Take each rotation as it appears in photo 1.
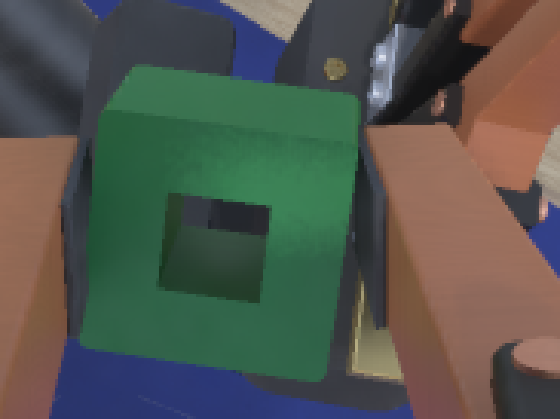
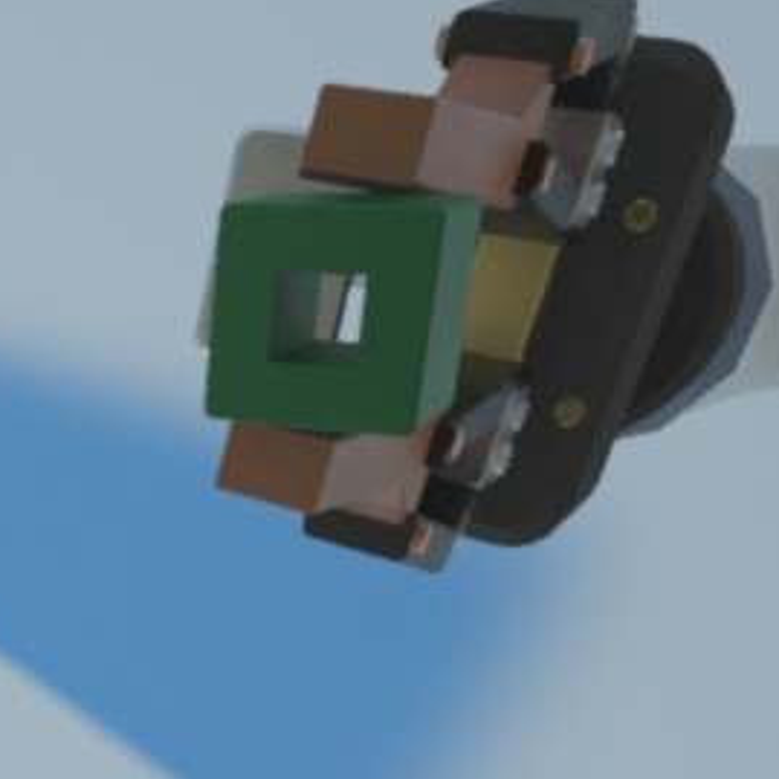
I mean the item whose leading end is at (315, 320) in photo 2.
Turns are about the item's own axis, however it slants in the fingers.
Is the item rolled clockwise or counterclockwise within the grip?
Clockwise
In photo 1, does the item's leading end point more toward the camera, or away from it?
Away
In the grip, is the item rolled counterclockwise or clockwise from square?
Clockwise
